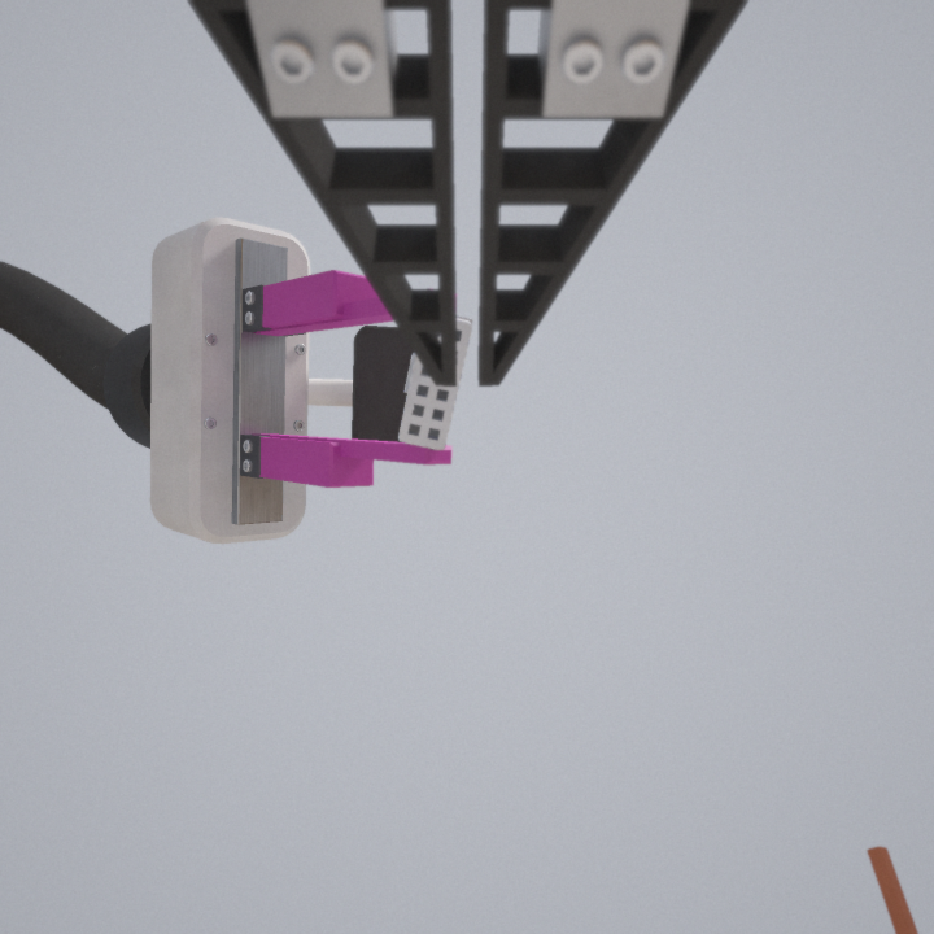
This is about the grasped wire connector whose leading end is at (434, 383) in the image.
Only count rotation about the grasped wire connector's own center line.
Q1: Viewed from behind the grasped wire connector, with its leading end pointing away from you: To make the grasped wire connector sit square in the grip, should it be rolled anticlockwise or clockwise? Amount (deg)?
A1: clockwise, 10.8°
